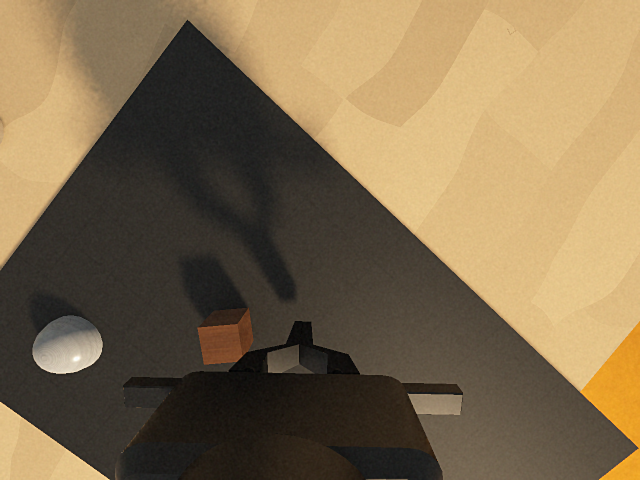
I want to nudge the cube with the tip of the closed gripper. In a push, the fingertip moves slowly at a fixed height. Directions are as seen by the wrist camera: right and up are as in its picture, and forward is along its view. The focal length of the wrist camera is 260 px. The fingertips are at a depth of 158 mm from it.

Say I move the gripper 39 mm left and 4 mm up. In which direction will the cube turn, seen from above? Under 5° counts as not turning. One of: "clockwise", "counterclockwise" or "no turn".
counterclockwise
